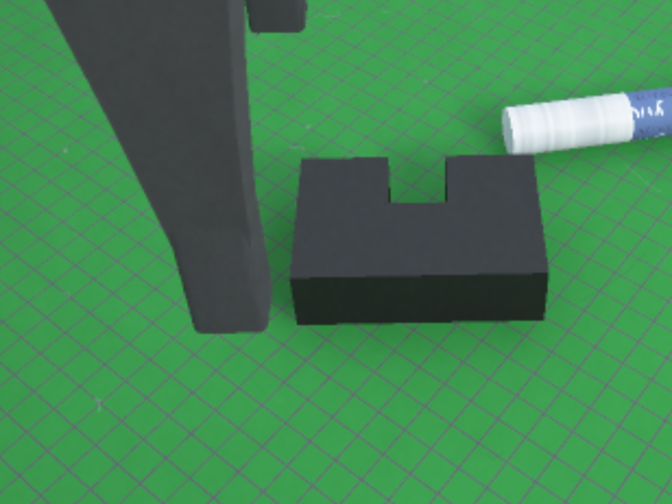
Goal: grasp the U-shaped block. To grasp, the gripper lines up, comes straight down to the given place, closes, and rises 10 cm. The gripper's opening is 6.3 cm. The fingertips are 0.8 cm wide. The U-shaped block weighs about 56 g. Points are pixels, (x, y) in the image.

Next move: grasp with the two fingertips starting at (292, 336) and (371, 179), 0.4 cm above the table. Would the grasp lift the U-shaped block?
Yes.
